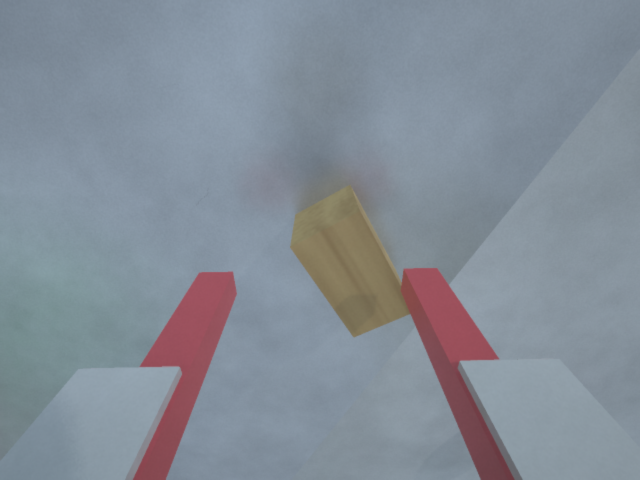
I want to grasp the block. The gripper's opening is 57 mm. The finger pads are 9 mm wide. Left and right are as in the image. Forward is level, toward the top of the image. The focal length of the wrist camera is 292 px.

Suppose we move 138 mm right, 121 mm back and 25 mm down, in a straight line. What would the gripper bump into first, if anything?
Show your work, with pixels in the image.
Path of the gripper's tip: [318, 279] to [542, 416]
Height above the table: 43 mm to 18 mm
Nothing is in the way.
Answer: Nothing
